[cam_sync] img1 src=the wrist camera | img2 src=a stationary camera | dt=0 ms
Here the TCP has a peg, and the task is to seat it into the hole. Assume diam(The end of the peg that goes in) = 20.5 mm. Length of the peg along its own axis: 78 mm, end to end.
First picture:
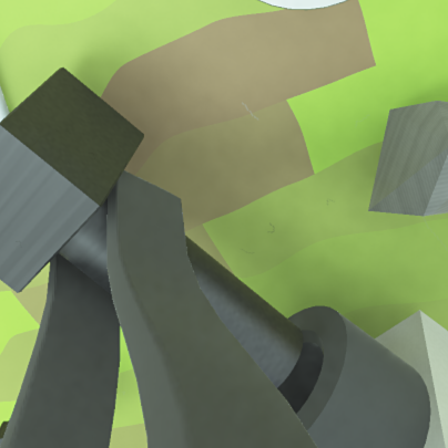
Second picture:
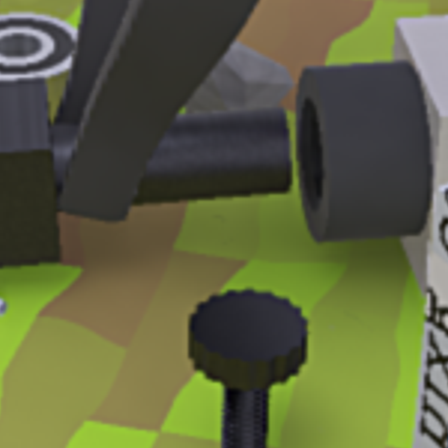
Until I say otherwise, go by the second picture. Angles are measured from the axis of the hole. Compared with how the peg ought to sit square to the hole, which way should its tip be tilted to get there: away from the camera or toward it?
Away from the camera

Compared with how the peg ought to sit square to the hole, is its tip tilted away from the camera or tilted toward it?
Toward it

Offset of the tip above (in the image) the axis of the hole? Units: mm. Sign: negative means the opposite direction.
1.7

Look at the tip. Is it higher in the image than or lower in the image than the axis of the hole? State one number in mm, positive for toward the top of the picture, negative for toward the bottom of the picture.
1.7

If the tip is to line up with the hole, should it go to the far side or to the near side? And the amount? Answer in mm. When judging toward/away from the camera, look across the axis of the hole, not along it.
near side, 2.1 mm

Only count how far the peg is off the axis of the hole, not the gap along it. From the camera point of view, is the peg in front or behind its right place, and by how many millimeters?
Behind, 2.1 mm
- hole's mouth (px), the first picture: (280, 380)
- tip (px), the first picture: (270, 362)
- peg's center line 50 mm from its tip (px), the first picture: (98, 224)
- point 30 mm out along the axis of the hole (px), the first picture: (177, 306)
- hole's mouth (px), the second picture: (311, 154)
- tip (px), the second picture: (285, 149)
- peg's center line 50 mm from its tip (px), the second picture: (71, 167)
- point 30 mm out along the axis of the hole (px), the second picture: (182, 163)
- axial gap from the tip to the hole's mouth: 5.5 mm
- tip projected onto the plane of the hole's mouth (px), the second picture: (309, 147)
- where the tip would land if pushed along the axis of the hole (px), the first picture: (288, 376)
